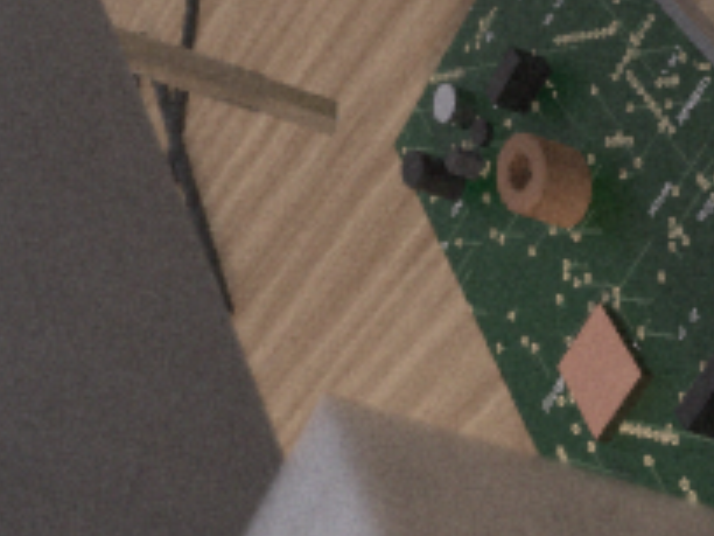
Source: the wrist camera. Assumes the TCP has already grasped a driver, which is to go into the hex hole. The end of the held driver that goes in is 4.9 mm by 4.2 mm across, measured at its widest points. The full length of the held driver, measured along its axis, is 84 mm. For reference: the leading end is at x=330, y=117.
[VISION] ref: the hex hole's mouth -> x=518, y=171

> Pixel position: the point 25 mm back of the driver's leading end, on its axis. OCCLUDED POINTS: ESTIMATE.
x=148, y=57
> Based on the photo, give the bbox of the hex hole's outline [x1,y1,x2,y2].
[506, 151, 530, 191]
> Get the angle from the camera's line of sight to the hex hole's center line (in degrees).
55.7 deg
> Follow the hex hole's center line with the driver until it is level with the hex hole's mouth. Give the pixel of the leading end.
x=530, y=180
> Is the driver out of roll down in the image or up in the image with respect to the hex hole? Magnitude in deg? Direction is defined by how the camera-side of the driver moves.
Can't tell exactly from this view: somewhere between 26.0 deg up and 8.0 deg down. A closer look or another angle would help.
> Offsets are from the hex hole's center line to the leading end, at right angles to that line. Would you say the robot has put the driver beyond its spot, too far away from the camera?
No
